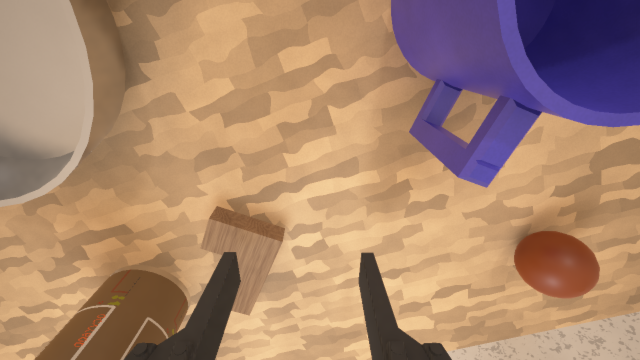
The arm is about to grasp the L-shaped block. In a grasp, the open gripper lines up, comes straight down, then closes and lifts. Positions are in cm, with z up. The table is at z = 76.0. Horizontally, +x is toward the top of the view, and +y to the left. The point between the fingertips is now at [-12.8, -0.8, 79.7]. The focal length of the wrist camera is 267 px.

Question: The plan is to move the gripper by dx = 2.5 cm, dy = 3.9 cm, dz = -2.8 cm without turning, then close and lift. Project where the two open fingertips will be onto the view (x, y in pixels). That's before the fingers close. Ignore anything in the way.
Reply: [184, 206] and [295, 207]

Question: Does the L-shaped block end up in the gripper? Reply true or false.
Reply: false
